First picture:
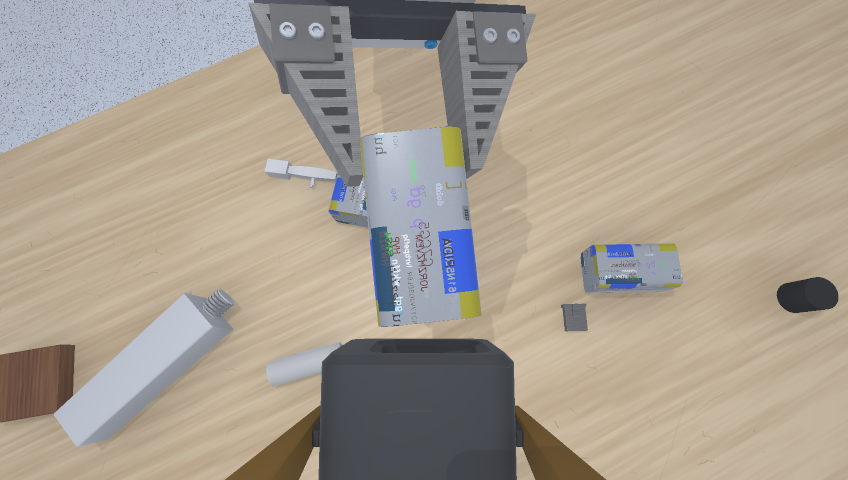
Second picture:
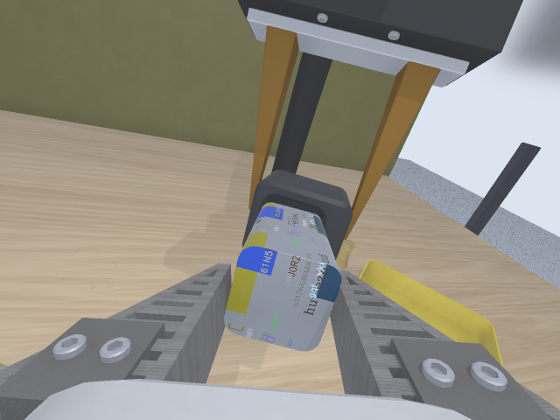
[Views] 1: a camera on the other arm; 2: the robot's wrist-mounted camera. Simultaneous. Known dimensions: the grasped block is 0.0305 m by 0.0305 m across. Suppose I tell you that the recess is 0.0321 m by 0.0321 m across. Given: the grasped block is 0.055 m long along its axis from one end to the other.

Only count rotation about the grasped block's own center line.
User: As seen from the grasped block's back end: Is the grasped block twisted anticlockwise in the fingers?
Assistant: no
